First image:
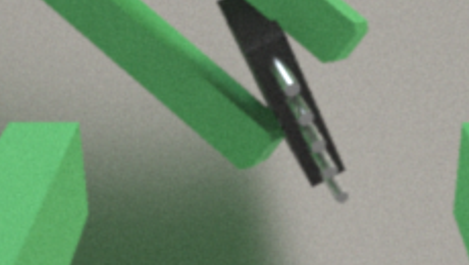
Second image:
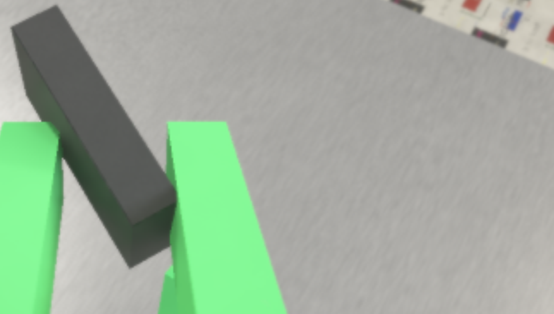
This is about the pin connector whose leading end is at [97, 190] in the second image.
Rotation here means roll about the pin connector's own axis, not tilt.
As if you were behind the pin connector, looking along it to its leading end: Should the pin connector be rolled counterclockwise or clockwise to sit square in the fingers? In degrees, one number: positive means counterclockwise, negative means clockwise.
-30
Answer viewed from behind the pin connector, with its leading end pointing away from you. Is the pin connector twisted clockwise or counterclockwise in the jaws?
counterclockwise
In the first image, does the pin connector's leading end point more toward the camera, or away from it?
toward
